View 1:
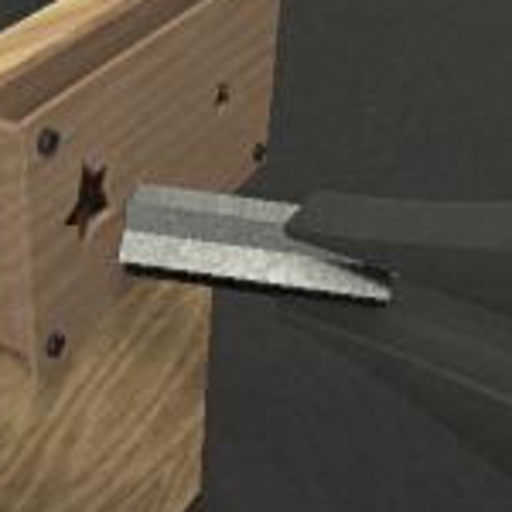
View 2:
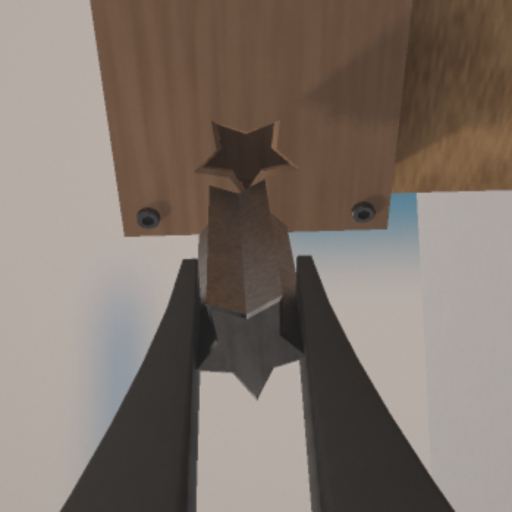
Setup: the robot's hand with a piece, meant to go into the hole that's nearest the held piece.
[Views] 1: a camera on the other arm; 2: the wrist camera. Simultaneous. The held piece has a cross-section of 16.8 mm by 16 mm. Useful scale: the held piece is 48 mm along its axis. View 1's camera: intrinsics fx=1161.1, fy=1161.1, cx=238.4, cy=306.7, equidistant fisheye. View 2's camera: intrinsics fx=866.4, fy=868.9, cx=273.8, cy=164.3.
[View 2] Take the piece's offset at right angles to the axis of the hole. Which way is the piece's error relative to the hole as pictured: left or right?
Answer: Left
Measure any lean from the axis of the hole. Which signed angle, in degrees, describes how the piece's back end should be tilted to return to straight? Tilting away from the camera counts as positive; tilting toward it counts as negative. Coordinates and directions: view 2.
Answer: +20.1°
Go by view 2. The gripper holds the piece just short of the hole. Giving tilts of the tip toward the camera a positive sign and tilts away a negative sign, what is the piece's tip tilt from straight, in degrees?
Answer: -20.1°
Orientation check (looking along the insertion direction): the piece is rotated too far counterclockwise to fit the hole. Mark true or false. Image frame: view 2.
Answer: True
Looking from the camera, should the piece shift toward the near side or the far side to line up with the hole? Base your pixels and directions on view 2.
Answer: Near side
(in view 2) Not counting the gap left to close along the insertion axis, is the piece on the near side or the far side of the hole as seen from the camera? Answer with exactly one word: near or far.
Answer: far
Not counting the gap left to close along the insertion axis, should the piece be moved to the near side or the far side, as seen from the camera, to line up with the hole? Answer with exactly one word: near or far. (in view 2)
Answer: near
